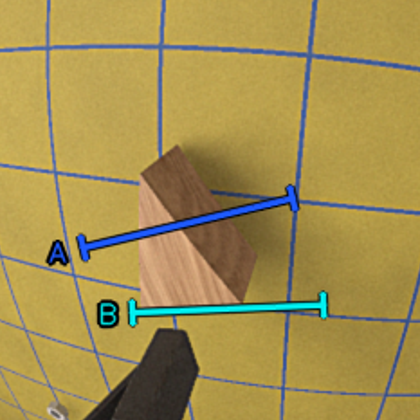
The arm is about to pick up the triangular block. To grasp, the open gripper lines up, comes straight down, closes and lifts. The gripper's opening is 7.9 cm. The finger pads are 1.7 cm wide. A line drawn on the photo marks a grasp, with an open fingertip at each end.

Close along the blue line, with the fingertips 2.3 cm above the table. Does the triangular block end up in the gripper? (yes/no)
yes
